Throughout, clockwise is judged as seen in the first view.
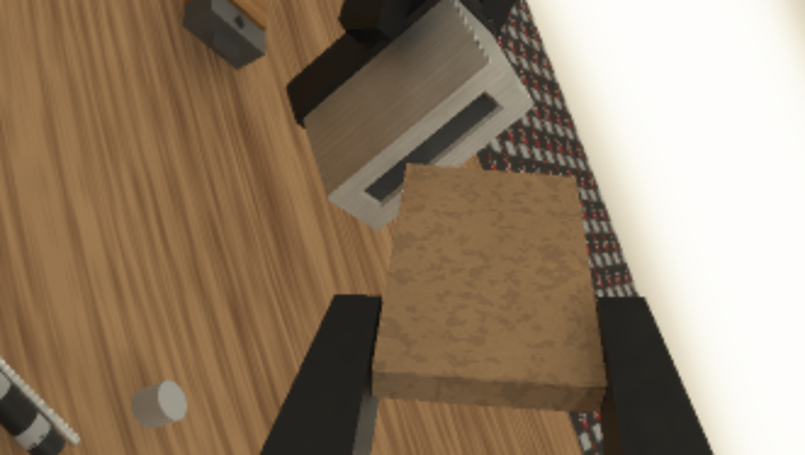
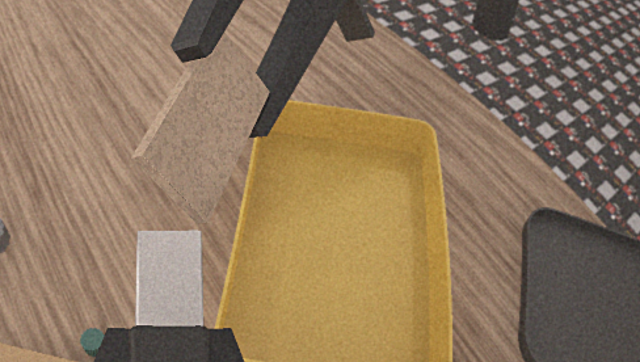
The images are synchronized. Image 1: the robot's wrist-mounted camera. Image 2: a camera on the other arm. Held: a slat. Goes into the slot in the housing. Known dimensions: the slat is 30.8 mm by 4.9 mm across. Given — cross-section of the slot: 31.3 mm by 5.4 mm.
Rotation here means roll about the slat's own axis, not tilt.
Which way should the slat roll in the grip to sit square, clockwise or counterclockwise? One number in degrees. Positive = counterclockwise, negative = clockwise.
5
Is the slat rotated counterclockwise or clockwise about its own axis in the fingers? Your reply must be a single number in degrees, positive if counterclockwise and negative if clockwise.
-5
